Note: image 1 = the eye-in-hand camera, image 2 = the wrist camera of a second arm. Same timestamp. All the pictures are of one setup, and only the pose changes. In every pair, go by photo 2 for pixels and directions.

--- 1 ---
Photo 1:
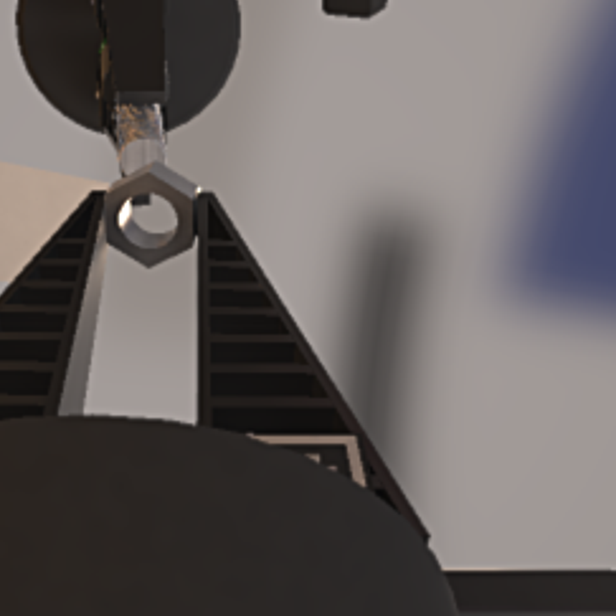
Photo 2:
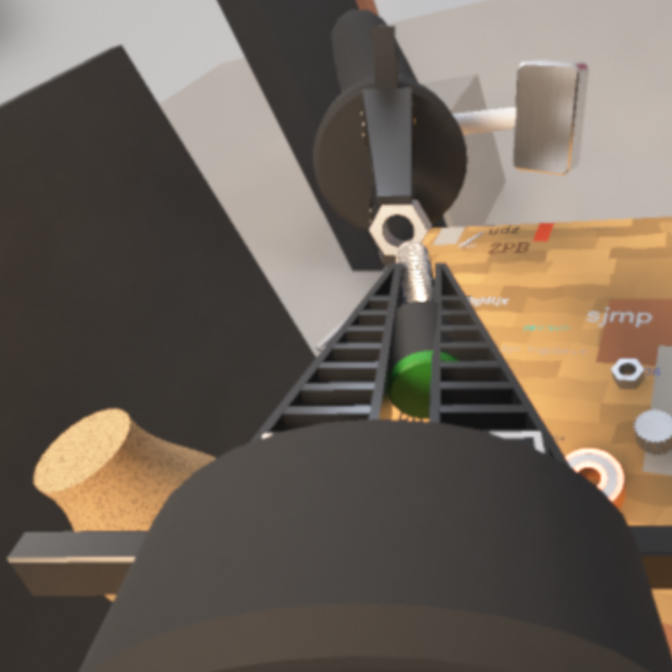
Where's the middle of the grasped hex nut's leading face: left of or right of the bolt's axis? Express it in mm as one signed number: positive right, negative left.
-4
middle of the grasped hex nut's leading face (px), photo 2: (398, 230)
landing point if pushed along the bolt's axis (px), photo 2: (399, 250)
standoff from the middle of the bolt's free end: 15 mm

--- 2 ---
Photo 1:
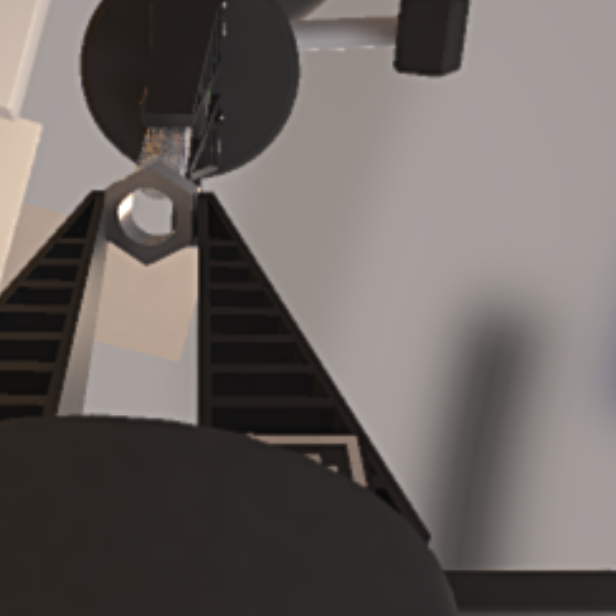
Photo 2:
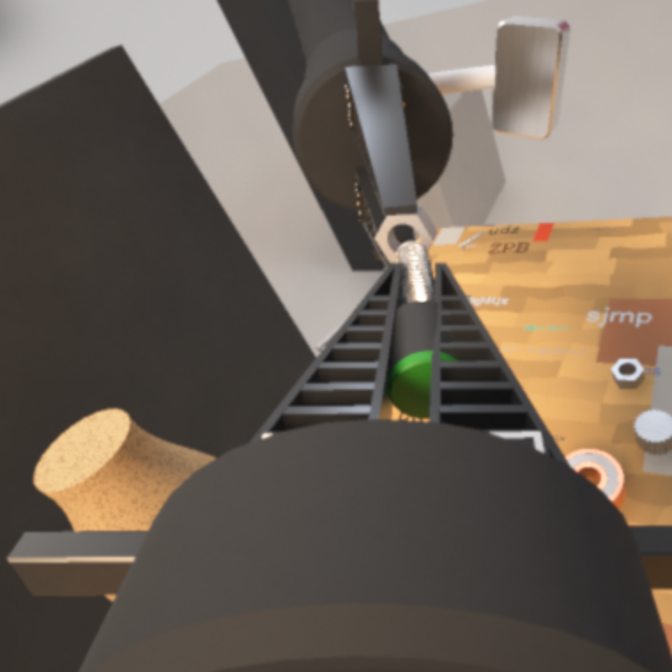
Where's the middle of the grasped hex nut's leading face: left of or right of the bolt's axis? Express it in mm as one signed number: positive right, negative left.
-3
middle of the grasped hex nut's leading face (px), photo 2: (403, 240)
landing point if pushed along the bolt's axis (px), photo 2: (405, 254)
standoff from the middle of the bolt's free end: 11 mm

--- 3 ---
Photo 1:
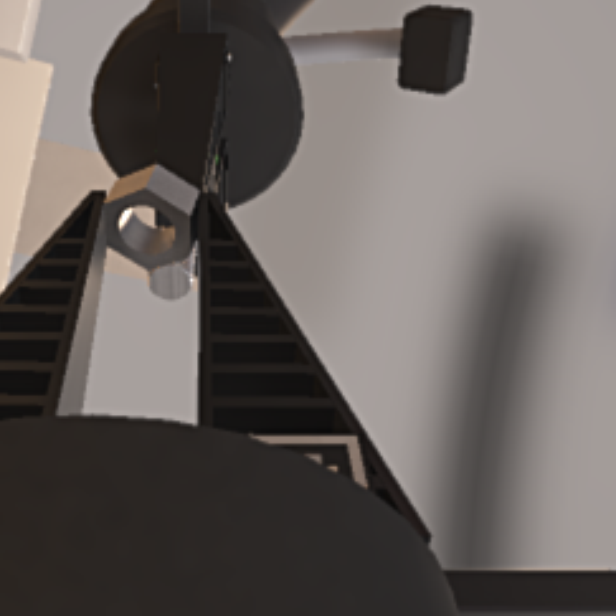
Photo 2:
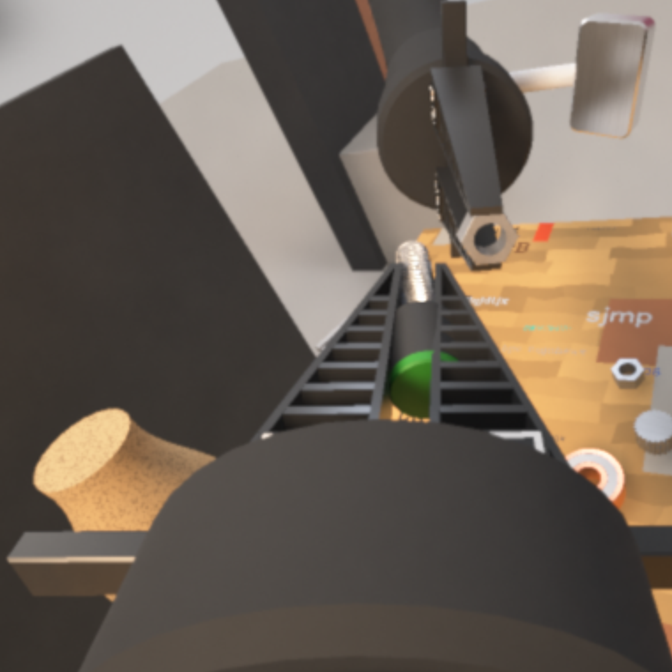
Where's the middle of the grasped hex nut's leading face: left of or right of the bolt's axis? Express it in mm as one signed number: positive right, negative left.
28
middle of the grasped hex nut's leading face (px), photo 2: (490, 239)
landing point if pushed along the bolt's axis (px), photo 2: (494, 252)
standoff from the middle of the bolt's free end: 10 mm

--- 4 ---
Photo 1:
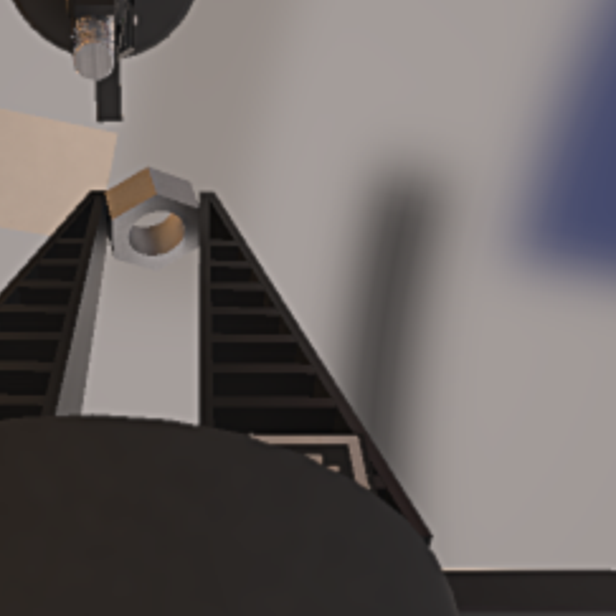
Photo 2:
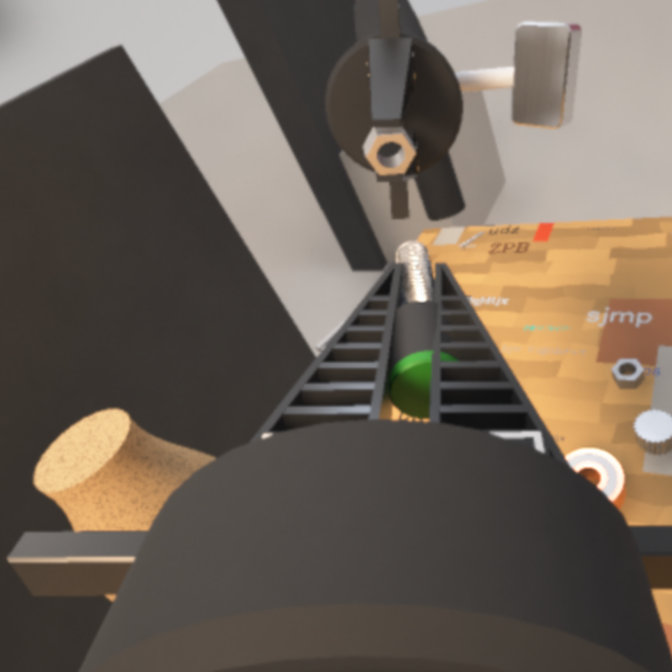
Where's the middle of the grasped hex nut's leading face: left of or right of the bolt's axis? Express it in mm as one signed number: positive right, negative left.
-5
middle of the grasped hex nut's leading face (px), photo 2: (391, 155)
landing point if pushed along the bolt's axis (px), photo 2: (396, 221)
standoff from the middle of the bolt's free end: 68 mm

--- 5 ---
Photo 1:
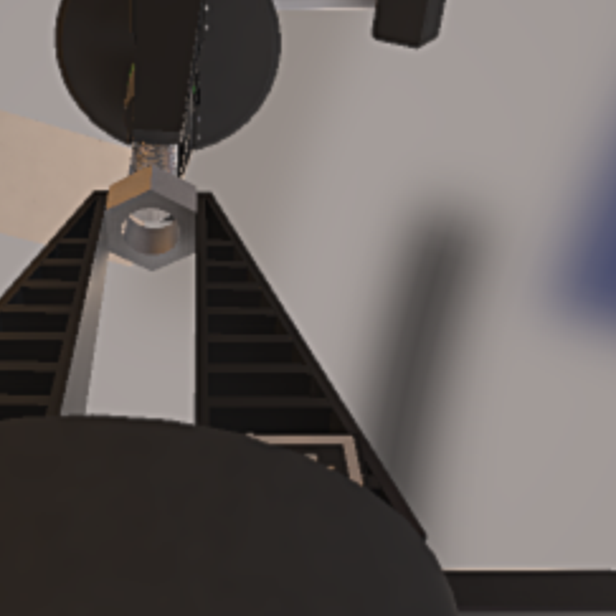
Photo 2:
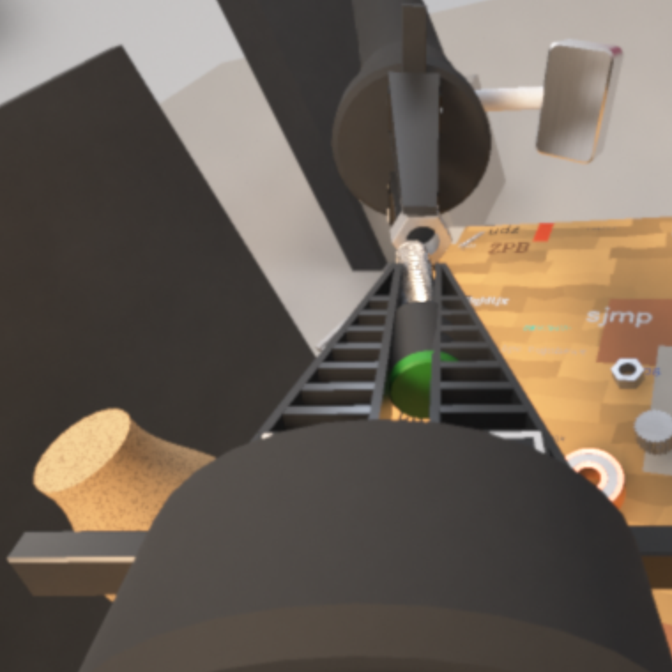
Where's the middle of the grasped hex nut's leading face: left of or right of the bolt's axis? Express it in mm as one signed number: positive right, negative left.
4
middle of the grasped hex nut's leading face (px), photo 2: (422, 241)
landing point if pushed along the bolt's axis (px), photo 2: (424, 251)
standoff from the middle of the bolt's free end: 8 mm
